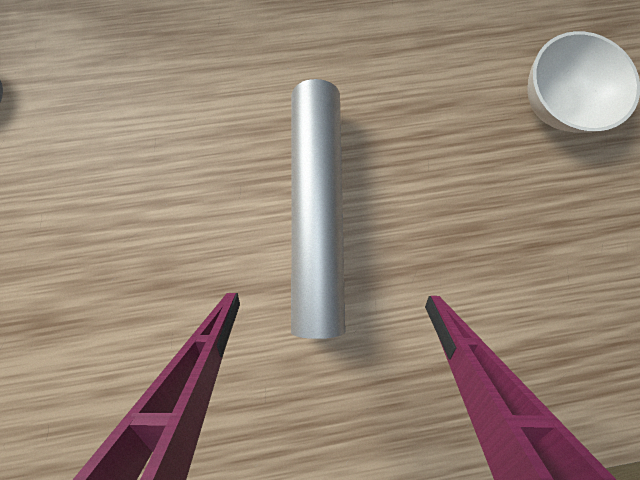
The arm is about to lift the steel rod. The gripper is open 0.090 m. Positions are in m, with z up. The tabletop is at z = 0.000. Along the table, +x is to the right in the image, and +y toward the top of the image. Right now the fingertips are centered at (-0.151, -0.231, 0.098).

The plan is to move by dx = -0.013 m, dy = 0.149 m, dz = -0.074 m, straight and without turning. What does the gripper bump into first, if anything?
Nothing

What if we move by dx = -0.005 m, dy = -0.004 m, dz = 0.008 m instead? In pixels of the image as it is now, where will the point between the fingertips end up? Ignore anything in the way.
(323, 311)

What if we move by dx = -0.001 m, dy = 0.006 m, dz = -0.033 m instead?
(328, 284)
